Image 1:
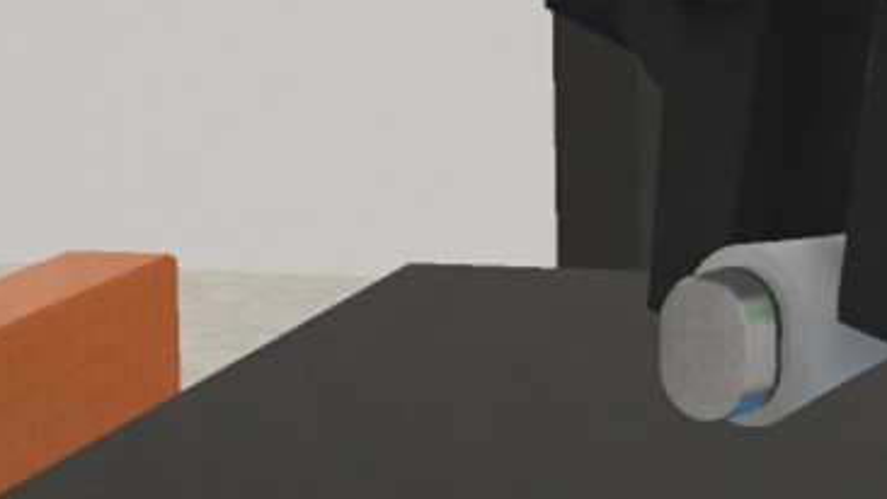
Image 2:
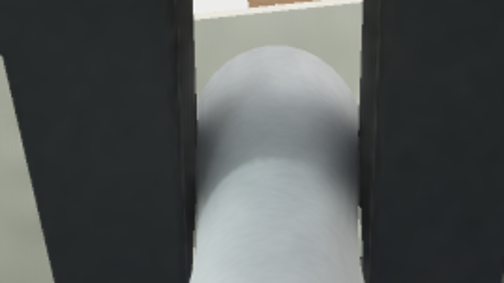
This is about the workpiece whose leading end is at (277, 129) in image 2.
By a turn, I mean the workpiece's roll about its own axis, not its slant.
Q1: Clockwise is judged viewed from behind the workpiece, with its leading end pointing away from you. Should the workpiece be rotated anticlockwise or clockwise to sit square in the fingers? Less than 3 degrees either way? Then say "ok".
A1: Clockwise
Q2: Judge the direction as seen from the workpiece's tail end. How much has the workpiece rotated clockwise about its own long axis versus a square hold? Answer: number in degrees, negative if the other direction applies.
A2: -4
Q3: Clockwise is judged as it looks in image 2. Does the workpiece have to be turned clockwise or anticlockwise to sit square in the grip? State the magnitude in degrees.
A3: Clockwise, 4 degrees
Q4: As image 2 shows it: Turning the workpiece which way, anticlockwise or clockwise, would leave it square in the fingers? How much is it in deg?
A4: Clockwise, 4 degrees
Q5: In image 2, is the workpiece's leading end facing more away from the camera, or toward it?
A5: Away
